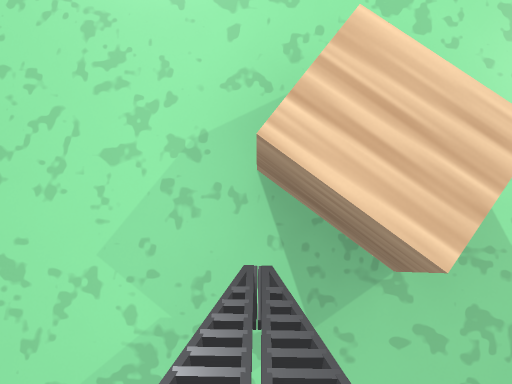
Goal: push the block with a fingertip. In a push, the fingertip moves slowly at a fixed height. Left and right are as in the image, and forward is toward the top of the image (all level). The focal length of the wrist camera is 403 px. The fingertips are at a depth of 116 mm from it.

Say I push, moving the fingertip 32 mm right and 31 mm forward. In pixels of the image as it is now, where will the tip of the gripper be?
(363, 166)

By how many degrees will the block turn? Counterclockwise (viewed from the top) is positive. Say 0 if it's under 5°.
0

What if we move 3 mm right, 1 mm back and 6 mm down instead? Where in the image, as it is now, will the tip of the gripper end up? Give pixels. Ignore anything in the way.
(267, 274)

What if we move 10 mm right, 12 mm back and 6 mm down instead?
(291, 312)

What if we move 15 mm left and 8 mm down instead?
(209, 269)

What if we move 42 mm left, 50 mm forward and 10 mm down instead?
(133, 116)
